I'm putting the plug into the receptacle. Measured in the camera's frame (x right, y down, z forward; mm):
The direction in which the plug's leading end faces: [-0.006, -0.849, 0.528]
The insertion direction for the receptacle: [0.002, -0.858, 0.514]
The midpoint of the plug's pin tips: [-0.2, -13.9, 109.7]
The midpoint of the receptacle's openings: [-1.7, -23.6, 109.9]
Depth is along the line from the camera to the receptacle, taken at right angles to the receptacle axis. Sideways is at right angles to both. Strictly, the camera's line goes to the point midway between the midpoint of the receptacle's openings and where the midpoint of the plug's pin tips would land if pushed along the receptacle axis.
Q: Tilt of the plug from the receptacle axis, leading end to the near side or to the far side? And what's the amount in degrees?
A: 1° to the far side

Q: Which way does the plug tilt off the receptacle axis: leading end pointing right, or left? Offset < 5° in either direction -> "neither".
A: neither

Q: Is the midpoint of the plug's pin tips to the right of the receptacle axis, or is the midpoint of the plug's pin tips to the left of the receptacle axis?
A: Right

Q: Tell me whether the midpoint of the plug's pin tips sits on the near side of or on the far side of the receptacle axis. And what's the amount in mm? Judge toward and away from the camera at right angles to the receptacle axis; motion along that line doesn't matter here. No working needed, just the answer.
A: 4.7 mm to the far side
